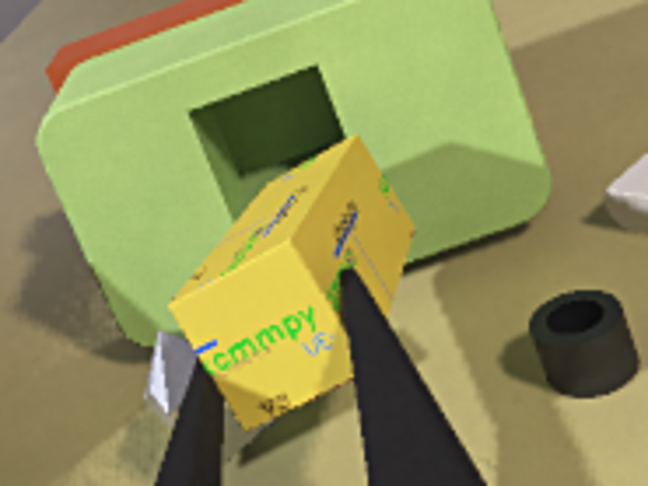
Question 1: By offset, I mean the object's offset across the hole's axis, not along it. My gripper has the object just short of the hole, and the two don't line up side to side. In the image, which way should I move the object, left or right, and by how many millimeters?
Left, 12 mm
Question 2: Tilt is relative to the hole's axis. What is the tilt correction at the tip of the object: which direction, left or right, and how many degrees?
Left, 13°
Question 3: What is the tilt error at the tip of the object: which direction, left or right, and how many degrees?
Right, 13°
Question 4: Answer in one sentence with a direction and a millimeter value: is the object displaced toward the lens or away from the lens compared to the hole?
It is displaced 9 mm away from the lens.
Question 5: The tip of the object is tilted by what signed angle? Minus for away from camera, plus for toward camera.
-8°
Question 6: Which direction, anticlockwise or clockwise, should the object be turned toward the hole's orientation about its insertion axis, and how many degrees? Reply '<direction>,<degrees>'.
clockwise,12
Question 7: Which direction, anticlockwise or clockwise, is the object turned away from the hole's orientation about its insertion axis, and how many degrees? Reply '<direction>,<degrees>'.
anticlockwise,12
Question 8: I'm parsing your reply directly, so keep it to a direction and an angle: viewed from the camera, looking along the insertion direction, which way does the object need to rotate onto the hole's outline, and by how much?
clockwise 12°
